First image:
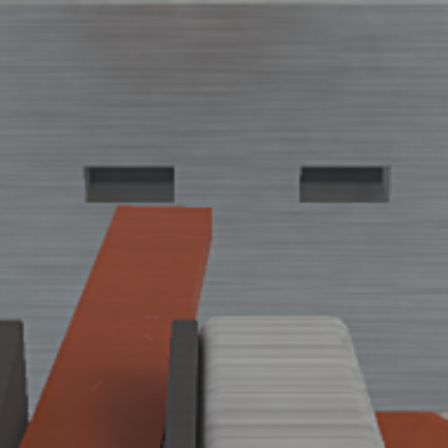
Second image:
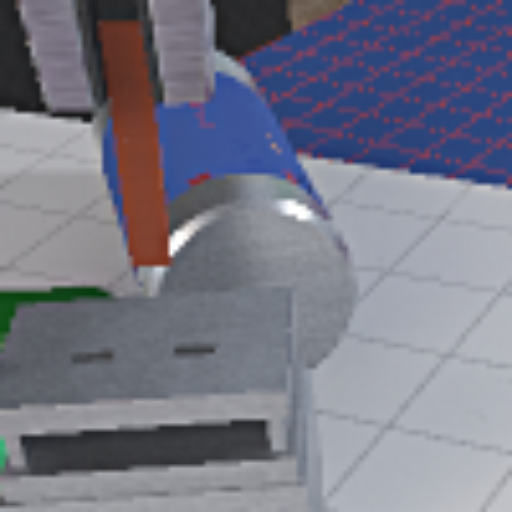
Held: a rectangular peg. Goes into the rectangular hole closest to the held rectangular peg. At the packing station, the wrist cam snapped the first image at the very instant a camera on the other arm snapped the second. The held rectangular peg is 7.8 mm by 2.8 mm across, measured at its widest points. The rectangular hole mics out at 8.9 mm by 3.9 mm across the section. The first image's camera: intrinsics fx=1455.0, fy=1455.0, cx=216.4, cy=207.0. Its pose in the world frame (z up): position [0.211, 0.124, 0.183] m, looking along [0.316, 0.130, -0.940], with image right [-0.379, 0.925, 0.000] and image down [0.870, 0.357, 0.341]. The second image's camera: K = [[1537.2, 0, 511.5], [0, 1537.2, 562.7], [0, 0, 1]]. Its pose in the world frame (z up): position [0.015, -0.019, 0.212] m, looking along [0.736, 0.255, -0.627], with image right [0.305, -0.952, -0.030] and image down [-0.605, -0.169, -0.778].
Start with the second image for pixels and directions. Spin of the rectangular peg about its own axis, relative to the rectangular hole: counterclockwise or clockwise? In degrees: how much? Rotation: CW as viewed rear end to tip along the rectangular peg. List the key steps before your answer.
Across its tip, its midline runs from (131, 263) to (172, 263)
Matched to the rectangular hole, that would run from (131, 263) to (172, 263)
So it's rolled about 0°
Answer: 0 deg
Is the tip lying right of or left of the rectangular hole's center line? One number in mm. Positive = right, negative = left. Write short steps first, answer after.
Tip at (152, 263), rectangular hole at (194, 350)
Gap along the axis ≈ 23.0 mm
Pushed straight in, it lands at (171, 363)
Its miss has a component of 25.0 px left
Scale that way ≈ 4.9 px/mm
Offset = 25.0 / 4.9 = 5.1 mm
Answer: -5.1
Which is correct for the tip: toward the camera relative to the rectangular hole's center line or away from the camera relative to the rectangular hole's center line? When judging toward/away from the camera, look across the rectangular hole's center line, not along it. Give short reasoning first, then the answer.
The second image: tip at (152, 263), rectangular hole at (194, 350)
The first image: tip at (165, 221), rectangular hole at (129, 184)
Let g be the gap along the axis, d the offset away from the second image's camera, and s the offset to the right in the second image
s ≈ -5.1 mm
In the second image it looks 18.0 mm out along the axis: 0.87 g + 0.5 d = 18.0
In the first image it looks 2.5 mm out along the axis: 0.33 g + 0.88 d + 0.33 s = 2.5
Solving: g = 22.9 mm, d = -3.8 mm
Answer: Toward
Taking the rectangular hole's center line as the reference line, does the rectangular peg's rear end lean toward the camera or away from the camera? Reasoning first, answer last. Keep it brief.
If it were straight, the rectangular peg would be seen about 63° from end-on
It's seen about 62° from end-on
Its rear end leans 63 - 62 = 1° toward the camera, so its tip points away from the camera
Answer: Toward
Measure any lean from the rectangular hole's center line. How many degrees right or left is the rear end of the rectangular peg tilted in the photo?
4° right.
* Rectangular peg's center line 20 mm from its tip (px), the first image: (136, 318)
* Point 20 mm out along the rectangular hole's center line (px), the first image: (116, 260)
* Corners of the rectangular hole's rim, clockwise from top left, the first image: (83, 165), (174, 165), (174, 203), (85, 203)
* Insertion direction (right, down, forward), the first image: [0.00, -0.34, 0.94]
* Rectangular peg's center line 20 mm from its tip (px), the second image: (140, 168)
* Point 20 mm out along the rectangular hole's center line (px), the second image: (178, 264)
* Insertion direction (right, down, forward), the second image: [0.03, 0.78, 0.63]
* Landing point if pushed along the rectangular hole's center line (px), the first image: (173, 138)
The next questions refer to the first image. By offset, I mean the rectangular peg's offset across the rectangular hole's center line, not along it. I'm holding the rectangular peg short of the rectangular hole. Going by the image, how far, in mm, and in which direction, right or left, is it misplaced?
3.6 mm, right
